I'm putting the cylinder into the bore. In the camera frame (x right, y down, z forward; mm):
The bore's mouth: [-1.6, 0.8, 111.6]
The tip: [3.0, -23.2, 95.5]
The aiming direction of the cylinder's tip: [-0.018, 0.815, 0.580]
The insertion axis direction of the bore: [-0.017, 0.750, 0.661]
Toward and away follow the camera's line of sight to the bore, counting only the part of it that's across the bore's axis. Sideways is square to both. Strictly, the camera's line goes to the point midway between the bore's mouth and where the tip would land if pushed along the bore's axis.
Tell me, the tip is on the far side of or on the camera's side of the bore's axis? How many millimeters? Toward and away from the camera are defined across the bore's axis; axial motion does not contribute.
Far side, 3.9 mm
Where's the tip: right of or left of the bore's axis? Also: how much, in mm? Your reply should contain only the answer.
Right, 4.0 mm
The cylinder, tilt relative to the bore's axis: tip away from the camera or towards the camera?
Towards
